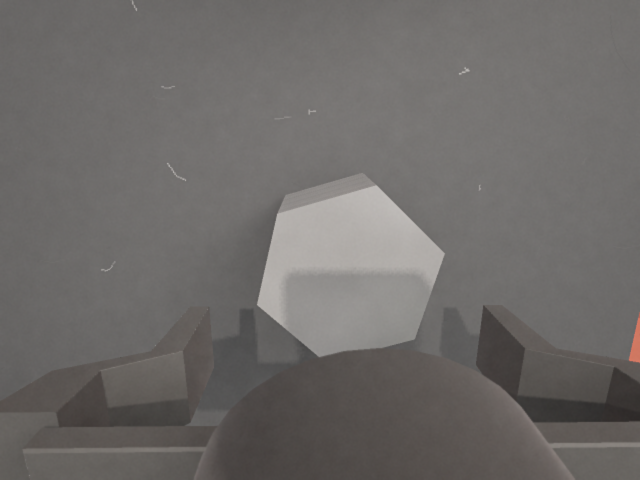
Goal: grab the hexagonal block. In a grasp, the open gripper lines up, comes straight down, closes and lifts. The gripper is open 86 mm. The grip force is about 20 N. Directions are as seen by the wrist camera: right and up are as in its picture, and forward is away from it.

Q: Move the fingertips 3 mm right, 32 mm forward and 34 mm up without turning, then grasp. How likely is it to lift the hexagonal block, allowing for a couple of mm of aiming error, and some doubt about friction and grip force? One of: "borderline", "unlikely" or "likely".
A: likely

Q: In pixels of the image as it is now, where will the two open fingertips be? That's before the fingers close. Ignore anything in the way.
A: (242, 231) and (455, 231)

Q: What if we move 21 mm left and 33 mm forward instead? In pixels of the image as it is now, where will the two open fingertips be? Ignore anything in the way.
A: (181, 316) and (393, 315)

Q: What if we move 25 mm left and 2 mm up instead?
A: (133, 331) and (401, 330)
